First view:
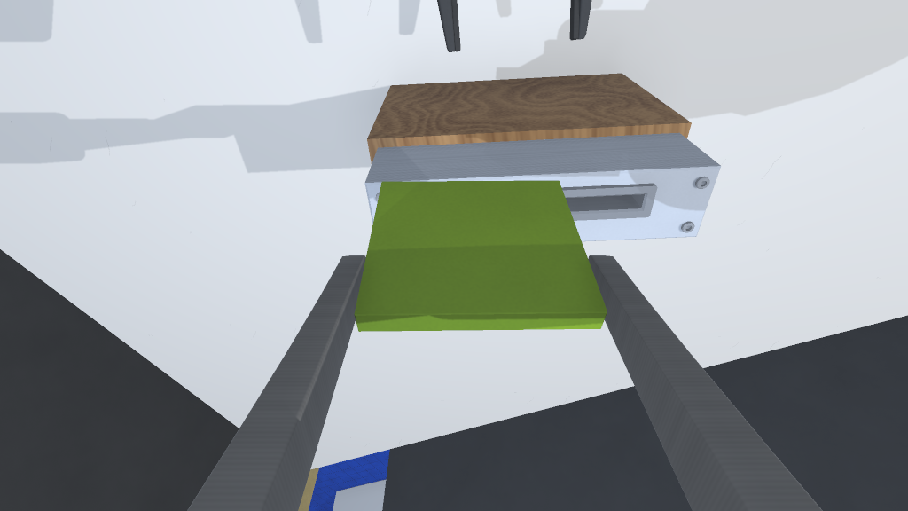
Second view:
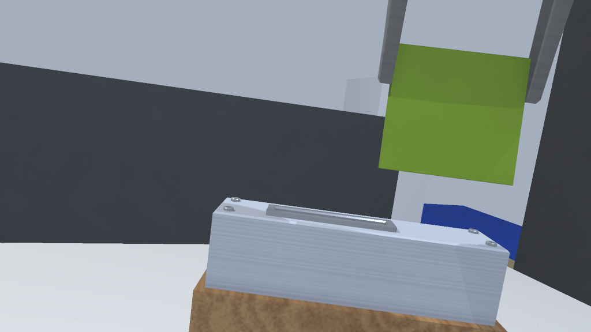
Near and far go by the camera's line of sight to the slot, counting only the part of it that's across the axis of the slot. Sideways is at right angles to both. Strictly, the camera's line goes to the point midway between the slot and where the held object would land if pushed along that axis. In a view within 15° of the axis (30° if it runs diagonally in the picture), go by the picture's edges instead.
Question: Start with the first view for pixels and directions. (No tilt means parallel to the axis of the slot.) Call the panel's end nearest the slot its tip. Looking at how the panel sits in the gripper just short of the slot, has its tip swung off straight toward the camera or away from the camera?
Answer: Its tip has swung 6° toward the camera.
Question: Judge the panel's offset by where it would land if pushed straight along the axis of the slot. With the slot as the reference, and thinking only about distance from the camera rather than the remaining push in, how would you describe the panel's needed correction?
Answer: Further from the camera
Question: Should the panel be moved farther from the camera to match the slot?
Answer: Yes
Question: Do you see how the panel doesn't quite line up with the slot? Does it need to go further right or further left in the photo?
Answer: It needs to go further right.
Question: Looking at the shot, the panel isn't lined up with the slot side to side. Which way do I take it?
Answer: Right
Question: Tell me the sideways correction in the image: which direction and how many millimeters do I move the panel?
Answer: Right, 29 mm
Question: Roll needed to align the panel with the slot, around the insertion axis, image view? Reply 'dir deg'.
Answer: ccw 3
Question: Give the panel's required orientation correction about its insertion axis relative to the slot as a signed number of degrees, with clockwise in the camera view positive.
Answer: -3°
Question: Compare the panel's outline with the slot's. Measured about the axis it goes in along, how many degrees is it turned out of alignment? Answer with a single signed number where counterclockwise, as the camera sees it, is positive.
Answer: -3 degrees
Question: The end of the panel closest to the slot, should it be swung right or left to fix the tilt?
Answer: It should be swung left.
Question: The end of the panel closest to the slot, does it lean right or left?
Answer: It leans right.
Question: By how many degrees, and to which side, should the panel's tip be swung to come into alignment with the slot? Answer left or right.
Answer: 2 degrees, left
